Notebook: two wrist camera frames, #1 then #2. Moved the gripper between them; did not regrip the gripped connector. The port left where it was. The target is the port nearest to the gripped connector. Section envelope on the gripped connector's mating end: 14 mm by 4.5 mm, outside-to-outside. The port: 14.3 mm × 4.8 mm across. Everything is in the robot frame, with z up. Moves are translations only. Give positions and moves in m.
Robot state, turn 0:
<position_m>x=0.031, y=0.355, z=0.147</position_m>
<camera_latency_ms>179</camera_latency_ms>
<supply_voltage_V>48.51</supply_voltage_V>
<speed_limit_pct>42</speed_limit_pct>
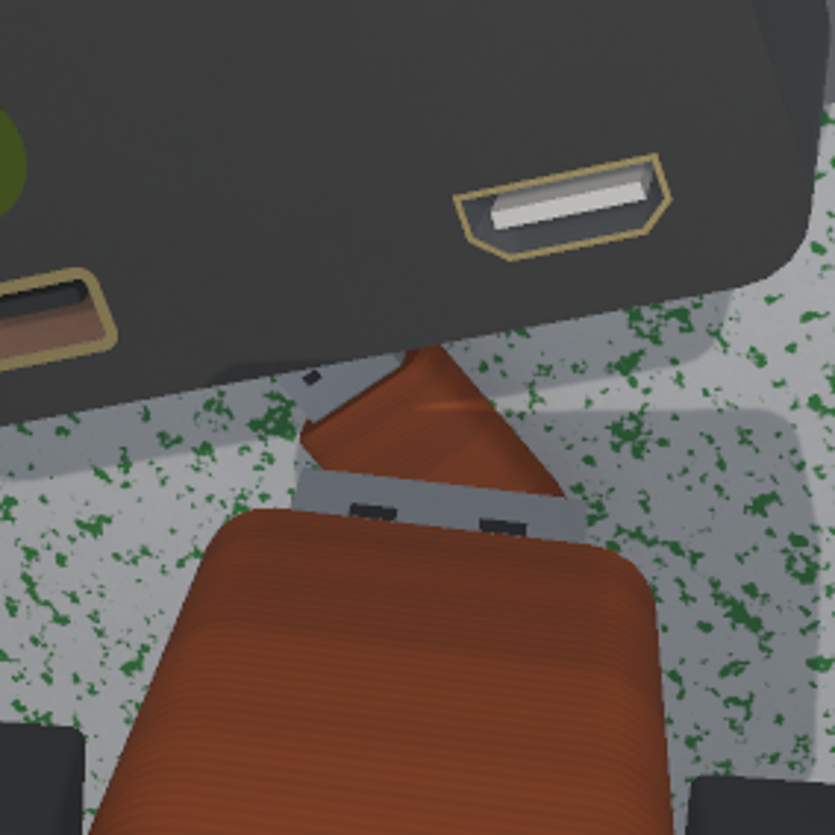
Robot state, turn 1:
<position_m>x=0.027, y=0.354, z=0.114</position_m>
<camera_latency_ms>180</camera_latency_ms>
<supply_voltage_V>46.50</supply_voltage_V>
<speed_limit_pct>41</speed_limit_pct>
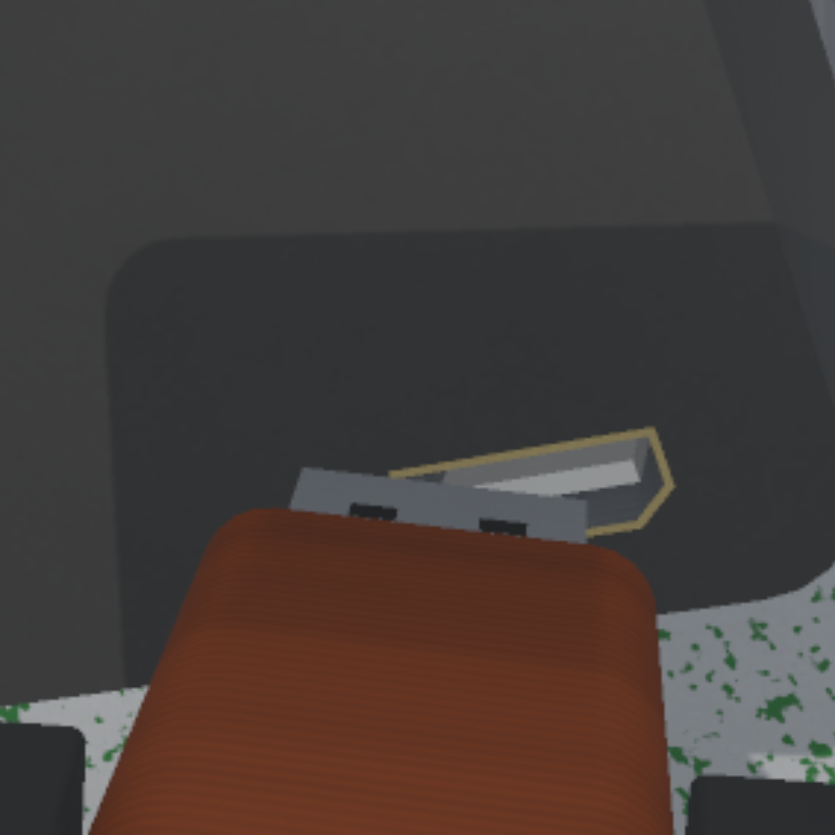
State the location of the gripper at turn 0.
x=0.031, y=0.355, z=0.147
